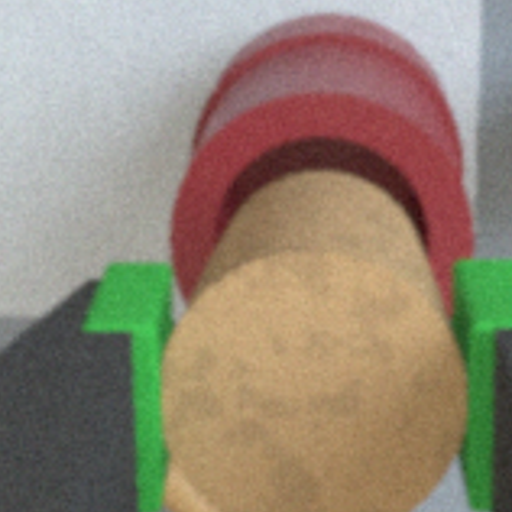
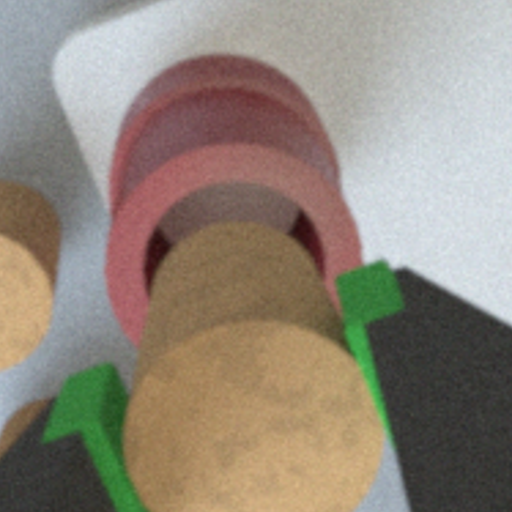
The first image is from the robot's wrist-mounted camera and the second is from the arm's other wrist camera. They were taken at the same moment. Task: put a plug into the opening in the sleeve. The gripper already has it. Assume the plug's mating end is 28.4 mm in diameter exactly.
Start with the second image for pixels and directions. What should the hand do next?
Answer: It's lined up and straight, so push it straight in.
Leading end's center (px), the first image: (321, 270)
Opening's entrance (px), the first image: (321, 242)
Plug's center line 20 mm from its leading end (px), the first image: (317, 325)
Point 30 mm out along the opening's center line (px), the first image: (315, 317)
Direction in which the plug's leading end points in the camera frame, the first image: [0.04, -0.16, 0.99]
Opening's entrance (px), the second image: (234, 269)
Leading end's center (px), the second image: (237, 303)
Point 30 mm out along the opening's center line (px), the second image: (244, 348)
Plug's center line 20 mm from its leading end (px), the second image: (244, 361)
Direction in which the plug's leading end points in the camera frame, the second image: [-0.05, -0.26, 0.97]
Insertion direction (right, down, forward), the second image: [-0.04, -0.25, 0.97]
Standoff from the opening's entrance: 1.33 cm
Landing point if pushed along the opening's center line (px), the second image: (233, 271)
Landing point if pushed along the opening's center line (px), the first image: (323, 240)

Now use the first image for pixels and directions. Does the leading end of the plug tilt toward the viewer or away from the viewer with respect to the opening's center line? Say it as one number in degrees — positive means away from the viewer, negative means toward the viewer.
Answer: 0
